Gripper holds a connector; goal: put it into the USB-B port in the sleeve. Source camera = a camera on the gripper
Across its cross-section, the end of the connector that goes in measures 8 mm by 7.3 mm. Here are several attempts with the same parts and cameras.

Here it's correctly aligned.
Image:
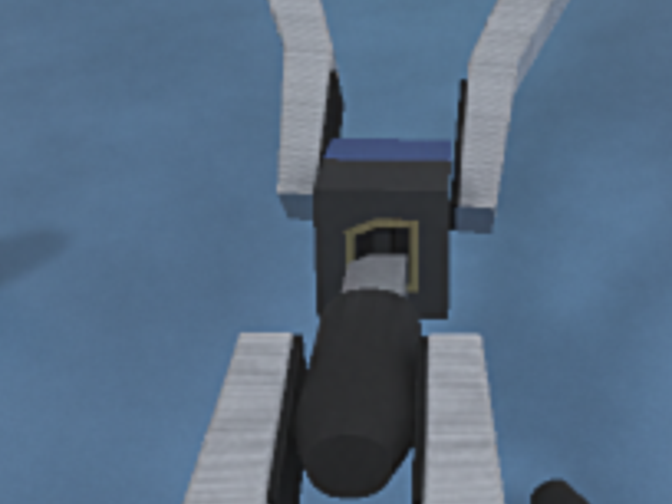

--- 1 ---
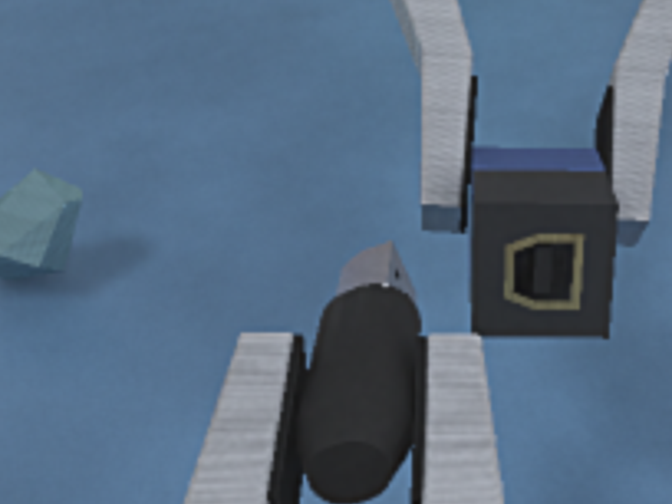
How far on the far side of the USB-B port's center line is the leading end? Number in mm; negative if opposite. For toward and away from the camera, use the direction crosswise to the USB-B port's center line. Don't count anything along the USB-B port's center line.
-1
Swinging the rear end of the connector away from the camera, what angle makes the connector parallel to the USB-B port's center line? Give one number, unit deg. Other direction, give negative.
-2
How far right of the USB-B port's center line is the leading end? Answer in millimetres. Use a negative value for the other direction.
-21
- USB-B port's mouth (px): (543, 272)
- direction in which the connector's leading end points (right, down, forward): [-0.01, -0.41, 0.91]

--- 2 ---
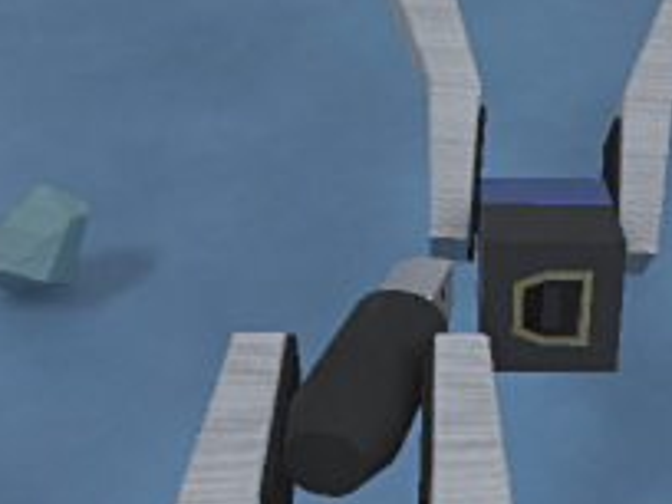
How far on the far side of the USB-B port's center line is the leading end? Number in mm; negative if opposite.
-5
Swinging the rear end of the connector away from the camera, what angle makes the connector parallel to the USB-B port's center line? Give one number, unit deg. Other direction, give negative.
3
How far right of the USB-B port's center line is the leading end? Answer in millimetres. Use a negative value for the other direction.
-16
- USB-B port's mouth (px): (551, 308)
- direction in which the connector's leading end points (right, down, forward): [0.19, -0.35, 0.92]

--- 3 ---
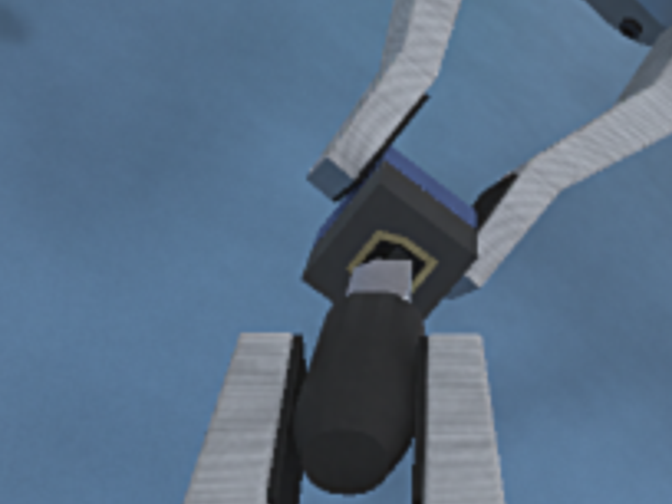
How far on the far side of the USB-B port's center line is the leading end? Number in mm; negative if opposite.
-4
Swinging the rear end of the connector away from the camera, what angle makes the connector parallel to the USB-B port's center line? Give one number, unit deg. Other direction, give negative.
-2
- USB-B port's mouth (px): (389, 268)
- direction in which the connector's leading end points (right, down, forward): [0.02, -0.34, 0.94]

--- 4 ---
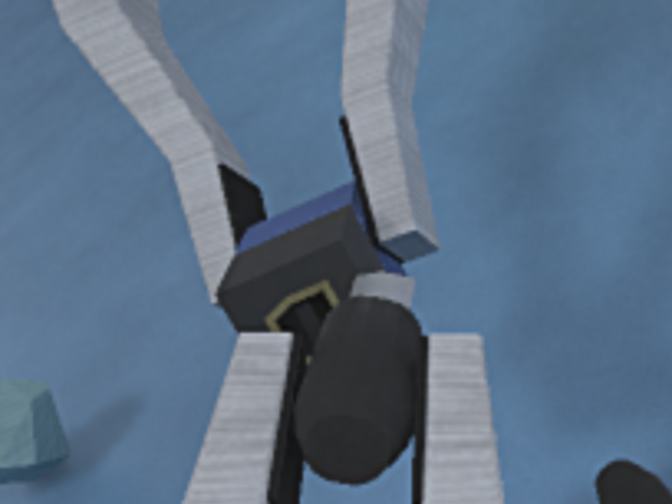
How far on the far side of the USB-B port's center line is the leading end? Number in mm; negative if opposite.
-6
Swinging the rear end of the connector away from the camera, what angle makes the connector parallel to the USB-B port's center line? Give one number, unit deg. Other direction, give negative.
6
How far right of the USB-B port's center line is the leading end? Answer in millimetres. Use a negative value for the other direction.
8
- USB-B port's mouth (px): (311, 327)
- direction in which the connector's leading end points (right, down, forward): [0.00, -0.27, 0.96]

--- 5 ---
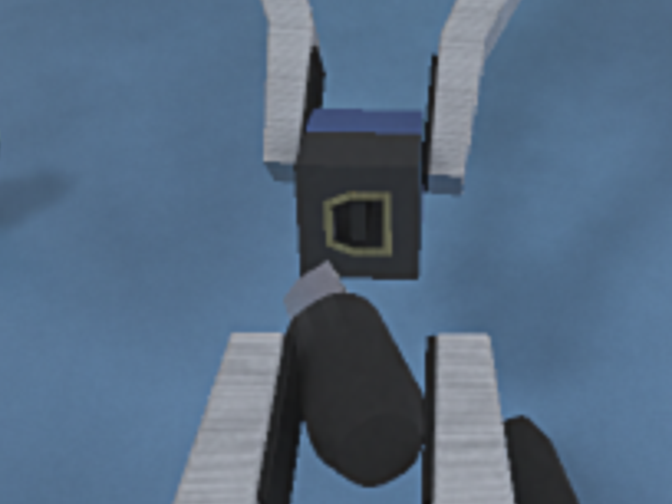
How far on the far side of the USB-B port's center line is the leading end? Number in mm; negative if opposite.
-1
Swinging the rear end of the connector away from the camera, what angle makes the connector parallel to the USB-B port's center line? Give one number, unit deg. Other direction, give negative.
13
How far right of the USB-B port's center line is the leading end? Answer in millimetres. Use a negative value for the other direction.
-3
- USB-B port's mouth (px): (358, 223)
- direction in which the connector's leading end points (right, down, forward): [-0.26, -0.28, 0.92]
